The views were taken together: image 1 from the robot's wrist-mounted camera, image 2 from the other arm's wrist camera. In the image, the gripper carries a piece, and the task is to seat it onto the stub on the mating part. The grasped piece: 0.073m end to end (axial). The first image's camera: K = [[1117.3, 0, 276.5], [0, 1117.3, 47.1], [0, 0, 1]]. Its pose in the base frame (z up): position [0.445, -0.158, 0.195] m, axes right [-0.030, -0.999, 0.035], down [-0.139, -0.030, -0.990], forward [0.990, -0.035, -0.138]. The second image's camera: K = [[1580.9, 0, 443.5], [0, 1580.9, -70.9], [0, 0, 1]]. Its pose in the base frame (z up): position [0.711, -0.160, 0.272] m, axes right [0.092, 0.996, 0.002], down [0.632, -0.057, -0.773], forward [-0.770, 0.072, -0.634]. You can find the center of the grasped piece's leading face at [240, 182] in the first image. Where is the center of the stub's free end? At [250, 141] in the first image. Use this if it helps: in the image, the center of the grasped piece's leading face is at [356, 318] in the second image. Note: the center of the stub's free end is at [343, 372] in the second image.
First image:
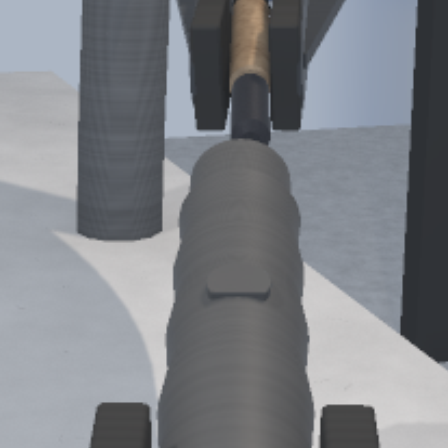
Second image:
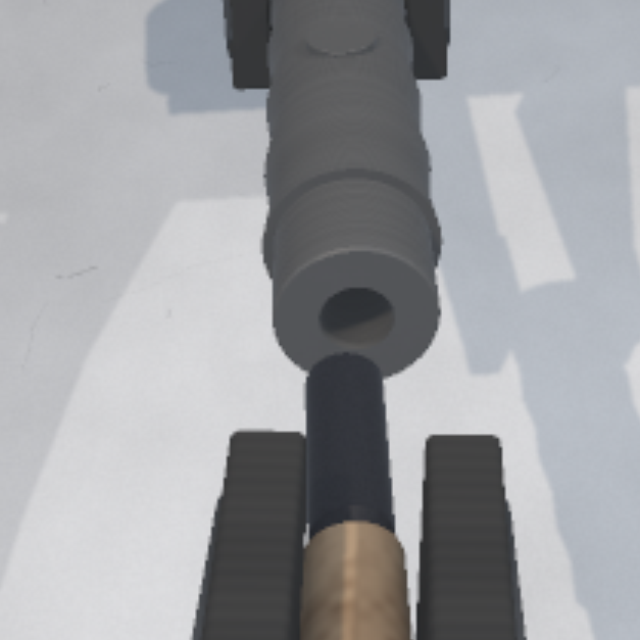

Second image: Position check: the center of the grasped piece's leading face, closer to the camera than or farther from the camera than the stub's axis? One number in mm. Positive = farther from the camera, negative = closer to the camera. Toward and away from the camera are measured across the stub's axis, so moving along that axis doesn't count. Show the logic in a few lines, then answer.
The second image: leading end at [356, 318], stub at [343, 372]
The first image: leading end at [240, 182], stub at [250, 141]
Let g be the gap along the axis, d the offset away from the second image's camera, and s the offset to the right in the second image
s ≈ 1.5 mm
In the second image it looks 4.8 mm out along the axis: 0.63 g - 0.77 d + 0.01 s = 4.8
In the first image it looks 6.5 mm out along the axis: 0.47 g + 0.88 d - 0.02 s = 6.5
Solving: g = 10.1 mm, d = 2.0 mm
=> +2.0
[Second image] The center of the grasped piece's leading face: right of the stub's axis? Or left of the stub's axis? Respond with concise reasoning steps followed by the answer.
Leading end at [356, 318], stub at [343, 372]
Gap along the axis ≈ 10.0 mm
Pushed straight on, it lands at [361, 389]
Its miss has a component of 16.6 px right
Scale that way ≈ 11.35 px/mm
Offset = 16.6 / 11.35 = 1.5 mm
=> right
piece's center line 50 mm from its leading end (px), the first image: [236, 398]
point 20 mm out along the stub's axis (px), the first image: [250, 204]
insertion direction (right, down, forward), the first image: [-0.02, -0.40, 0.92]
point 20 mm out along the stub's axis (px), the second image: [337, 240]
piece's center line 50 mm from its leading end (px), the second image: [341, 64]
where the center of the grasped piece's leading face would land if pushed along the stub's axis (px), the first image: [241, 151]
